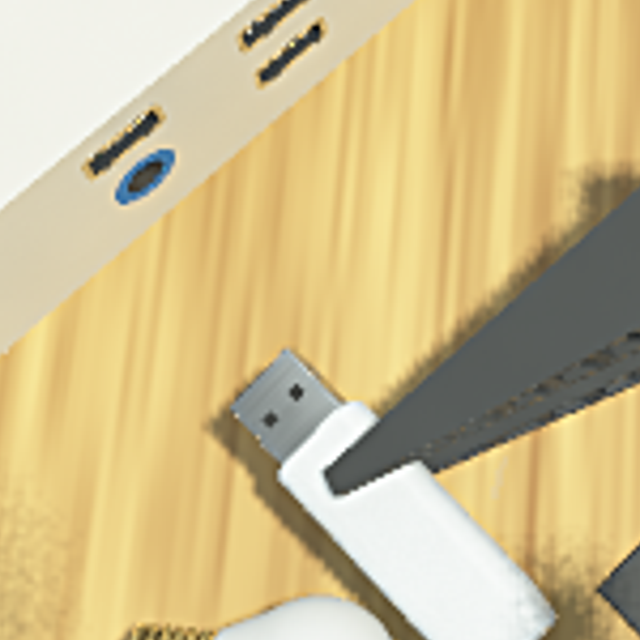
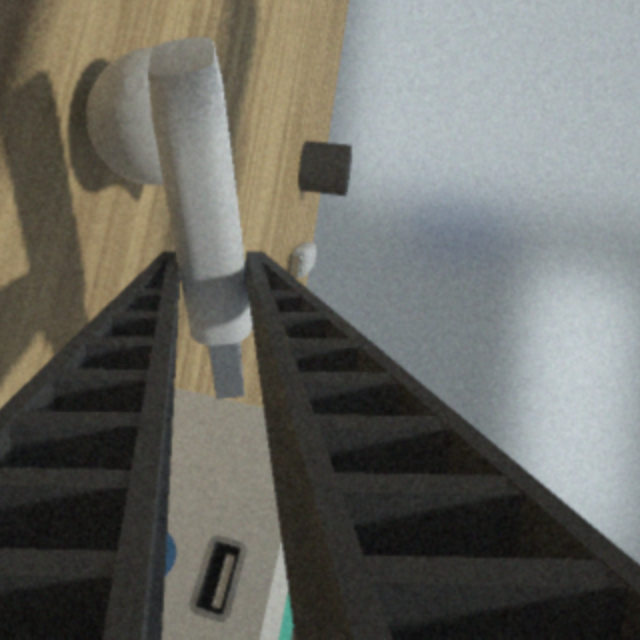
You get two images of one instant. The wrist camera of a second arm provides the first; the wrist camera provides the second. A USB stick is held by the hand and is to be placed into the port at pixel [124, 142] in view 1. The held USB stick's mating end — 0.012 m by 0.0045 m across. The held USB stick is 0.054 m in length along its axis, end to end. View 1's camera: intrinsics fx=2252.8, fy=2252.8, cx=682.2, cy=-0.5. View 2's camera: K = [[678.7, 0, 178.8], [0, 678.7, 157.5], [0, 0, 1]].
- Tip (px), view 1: [262, 377]
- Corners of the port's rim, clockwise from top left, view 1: [86, 163], [153, 108], [160, 121], [95, 176]
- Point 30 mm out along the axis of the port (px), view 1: [253, 277]
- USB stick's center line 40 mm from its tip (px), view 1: [453, 581]
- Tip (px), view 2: [229, 370]
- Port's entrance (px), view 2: [218, 576]
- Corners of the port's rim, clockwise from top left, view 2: [215, 540], [241, 548], [222, 616], [194, 607]
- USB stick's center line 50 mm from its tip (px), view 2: [185, 81]
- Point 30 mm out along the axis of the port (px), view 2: [213, 466]
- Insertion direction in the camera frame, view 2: [0.06, 0.88, 0.47]
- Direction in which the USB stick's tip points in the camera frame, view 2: [0.14, 0.88, 0.44]
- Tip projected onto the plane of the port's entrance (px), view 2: [233, 533]
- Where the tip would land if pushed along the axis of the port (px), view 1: [77, 179]
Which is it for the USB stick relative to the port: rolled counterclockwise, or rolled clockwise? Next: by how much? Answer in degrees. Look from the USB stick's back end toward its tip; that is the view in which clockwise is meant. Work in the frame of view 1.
Counterclockwise, 18°
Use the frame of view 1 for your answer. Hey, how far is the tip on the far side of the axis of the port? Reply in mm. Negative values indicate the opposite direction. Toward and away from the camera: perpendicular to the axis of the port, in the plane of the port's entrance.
-1.1
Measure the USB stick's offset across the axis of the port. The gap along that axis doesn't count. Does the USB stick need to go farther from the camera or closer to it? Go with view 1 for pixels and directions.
Farther from the camera, by 1.1 mm.
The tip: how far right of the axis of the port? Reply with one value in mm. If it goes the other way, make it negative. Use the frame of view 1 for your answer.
-8.6
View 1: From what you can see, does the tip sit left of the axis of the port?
Yes
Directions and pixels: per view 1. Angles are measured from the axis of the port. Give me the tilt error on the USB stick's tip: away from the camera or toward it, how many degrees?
Toward the camera, 5°
